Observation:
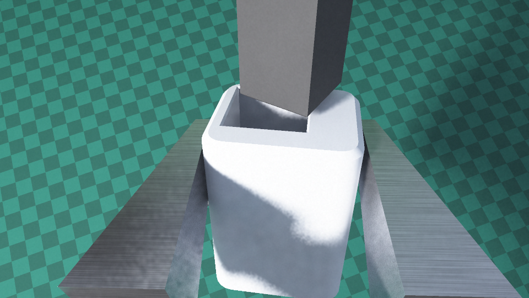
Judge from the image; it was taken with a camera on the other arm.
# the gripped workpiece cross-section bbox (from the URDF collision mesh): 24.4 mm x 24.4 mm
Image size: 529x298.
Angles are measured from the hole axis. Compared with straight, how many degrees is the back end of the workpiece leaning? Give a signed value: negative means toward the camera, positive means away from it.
-4°

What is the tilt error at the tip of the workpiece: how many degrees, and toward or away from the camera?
4° away from the camera

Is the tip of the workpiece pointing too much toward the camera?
No

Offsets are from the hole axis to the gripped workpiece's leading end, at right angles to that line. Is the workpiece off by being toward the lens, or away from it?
Away from the lens, 6.9 mm.

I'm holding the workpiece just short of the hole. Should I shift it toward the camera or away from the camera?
I should shift it toward the camera.

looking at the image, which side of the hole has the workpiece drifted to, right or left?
right

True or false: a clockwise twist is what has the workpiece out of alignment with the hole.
True

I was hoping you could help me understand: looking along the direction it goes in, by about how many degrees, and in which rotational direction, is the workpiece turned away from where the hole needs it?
24° clockwise

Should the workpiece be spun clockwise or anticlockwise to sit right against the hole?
anticlockwise
